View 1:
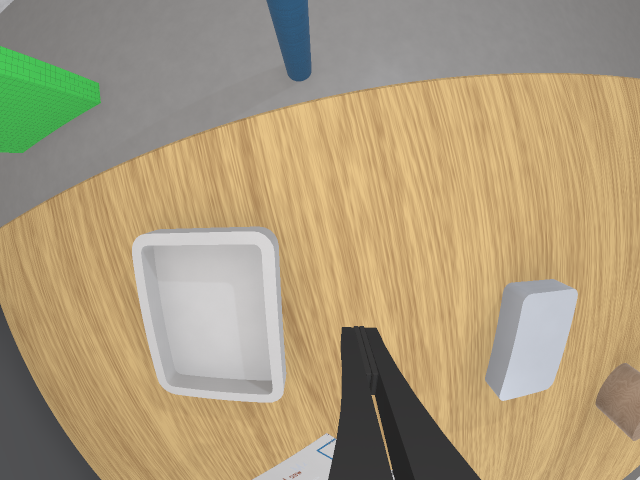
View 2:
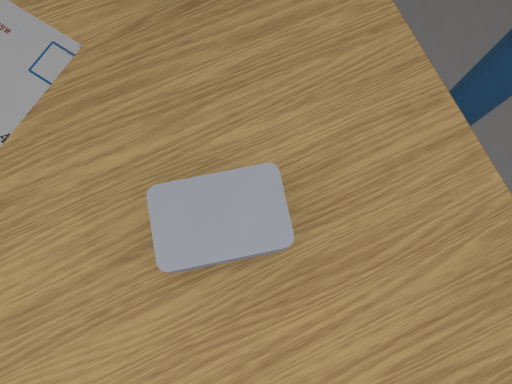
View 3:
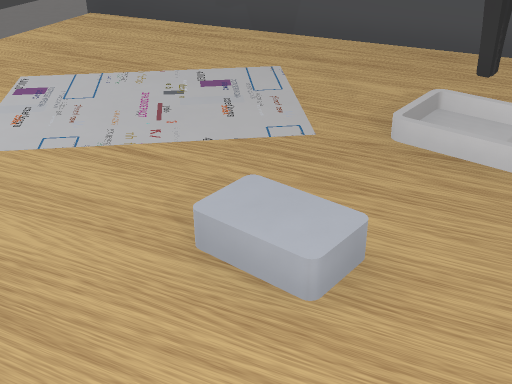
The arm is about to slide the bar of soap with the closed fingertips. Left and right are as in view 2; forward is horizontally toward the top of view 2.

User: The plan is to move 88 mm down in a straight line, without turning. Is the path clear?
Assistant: No
